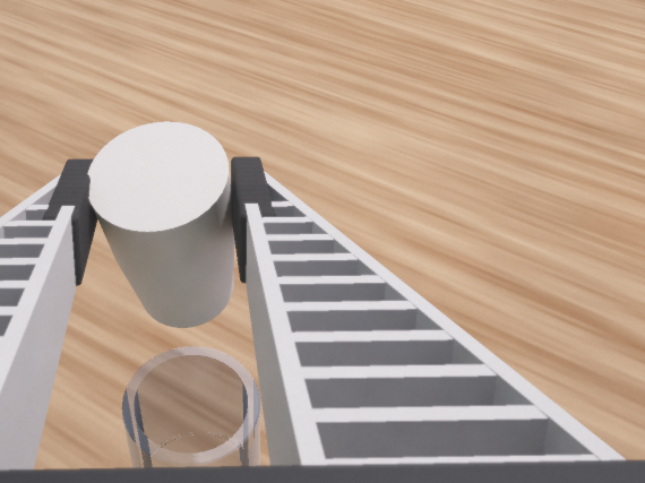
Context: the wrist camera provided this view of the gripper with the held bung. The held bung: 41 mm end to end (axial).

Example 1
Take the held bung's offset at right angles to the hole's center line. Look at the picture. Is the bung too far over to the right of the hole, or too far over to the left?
right
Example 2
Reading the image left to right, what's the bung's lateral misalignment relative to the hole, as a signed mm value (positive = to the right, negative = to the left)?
+1.4 mm
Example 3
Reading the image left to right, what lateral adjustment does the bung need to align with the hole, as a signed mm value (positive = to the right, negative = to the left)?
-1.4 mm
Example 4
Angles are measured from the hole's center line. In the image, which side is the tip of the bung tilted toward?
Right
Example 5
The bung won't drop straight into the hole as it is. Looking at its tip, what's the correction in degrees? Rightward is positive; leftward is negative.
-6°
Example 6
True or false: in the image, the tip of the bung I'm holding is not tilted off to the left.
True
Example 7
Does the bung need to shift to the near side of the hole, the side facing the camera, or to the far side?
near
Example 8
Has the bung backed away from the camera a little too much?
Yes
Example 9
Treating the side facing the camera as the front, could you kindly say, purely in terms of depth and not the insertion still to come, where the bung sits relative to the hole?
Behind it
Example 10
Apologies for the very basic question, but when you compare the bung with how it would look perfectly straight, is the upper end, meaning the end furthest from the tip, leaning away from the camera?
No
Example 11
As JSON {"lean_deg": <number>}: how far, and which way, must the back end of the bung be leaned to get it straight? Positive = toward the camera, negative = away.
{"lean_deg": -7}
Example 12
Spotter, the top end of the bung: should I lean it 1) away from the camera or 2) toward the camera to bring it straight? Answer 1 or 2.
1
